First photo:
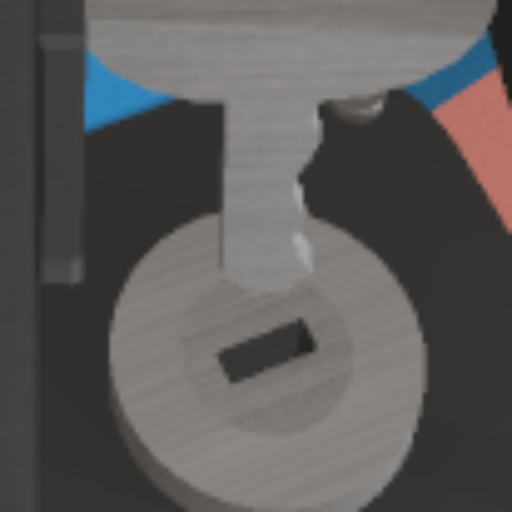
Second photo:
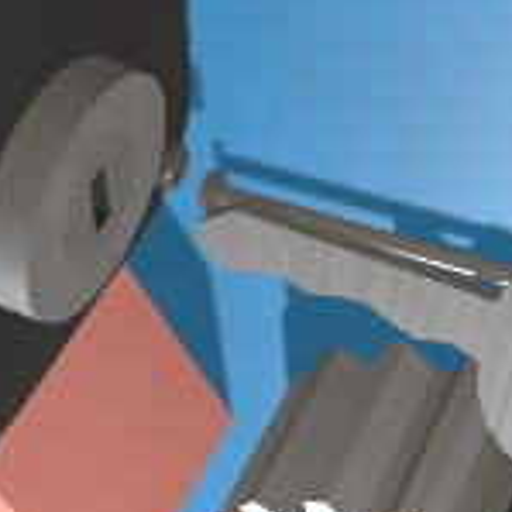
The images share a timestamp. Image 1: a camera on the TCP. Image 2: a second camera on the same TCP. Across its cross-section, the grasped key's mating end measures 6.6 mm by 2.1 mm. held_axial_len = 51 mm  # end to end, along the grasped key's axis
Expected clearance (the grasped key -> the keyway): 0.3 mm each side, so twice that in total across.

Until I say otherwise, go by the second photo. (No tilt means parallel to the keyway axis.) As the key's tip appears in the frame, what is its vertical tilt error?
Tip tilted down
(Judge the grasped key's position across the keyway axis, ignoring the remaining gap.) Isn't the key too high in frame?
Yes
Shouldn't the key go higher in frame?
No
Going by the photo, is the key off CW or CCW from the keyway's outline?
It's off 21.9° CW.
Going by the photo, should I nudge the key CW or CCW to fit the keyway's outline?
Nudge it 21.9° CCW.
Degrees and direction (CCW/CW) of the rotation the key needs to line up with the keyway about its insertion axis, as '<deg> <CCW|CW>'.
21.9 CCW
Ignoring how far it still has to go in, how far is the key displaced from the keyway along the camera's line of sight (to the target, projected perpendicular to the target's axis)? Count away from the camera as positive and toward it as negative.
+0.6 mm
